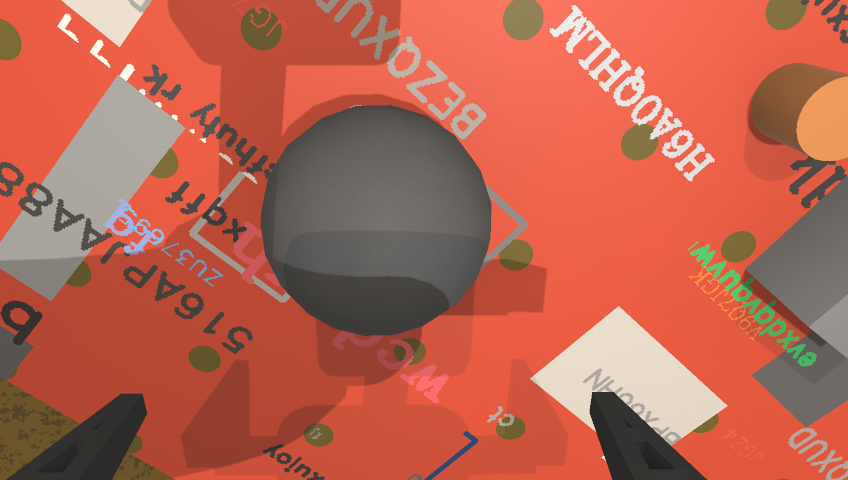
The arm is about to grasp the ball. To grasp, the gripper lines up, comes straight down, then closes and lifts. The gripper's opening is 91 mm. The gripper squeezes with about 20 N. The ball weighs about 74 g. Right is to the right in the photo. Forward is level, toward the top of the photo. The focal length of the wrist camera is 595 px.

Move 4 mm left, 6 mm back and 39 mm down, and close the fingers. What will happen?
It slips out as the fingers close.
